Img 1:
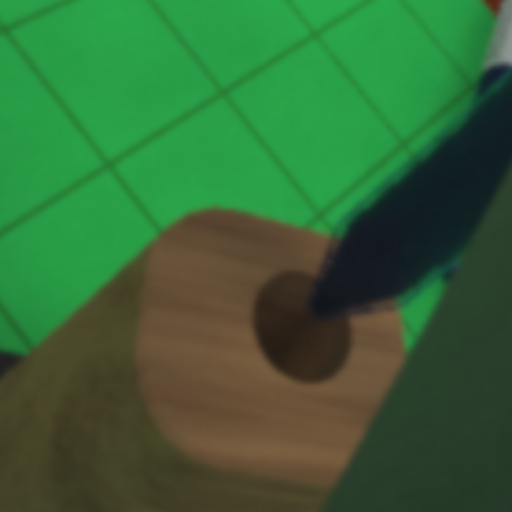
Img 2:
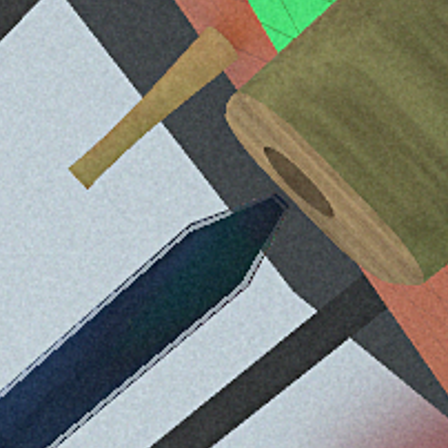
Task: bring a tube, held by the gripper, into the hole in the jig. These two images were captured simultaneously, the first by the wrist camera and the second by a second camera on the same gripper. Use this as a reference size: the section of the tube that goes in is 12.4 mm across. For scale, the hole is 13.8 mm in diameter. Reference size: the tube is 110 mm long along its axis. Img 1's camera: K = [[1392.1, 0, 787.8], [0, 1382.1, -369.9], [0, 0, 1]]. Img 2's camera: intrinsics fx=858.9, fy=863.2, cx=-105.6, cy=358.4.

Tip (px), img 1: (316, 309)
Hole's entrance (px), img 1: (303, 325)
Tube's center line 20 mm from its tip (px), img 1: (425, 216)
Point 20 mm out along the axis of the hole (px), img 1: (411, 234)
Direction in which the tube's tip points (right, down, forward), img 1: [-0.71, 0.66, 0.26]
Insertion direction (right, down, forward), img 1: [-0.71, 0.66, 0.26]
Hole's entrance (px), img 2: (298, 182)
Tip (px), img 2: (281, 200)
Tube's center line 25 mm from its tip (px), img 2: (145, 318)
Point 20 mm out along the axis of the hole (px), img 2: (186, 278)
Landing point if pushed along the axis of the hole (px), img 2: (300, 184)
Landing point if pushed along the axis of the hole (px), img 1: (299, 323)
